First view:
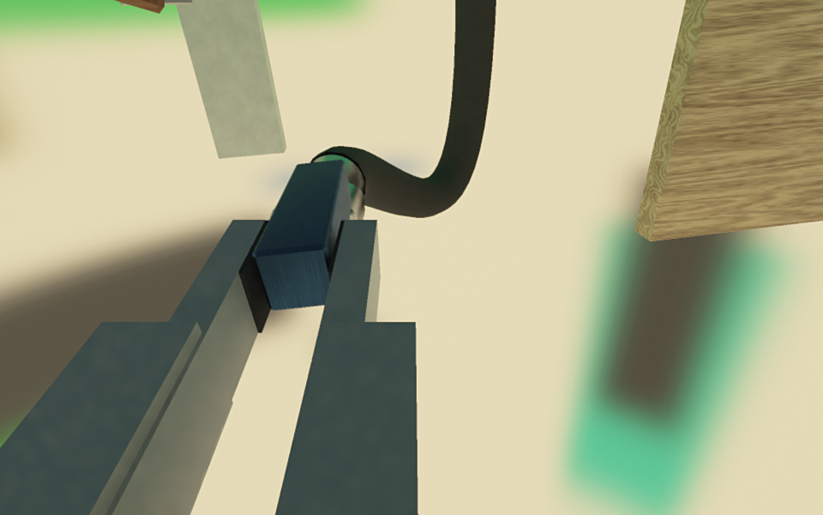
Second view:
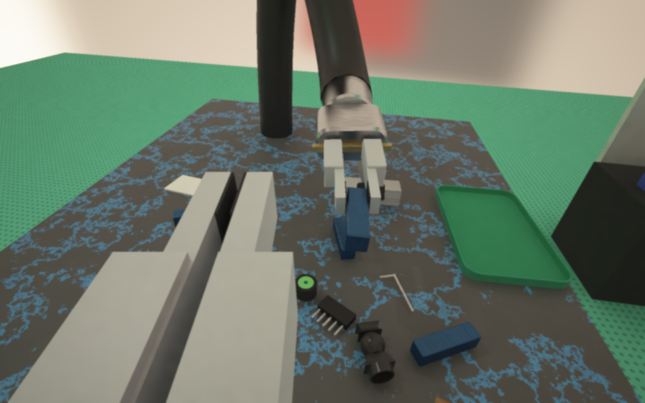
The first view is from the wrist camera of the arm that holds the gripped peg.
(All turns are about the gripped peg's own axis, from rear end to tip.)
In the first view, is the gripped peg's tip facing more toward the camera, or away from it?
Away

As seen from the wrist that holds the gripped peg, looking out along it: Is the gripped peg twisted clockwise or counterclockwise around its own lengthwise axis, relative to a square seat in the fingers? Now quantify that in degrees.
Counterclockwise, 4.8°

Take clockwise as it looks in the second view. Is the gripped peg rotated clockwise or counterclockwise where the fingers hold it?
Clockwise
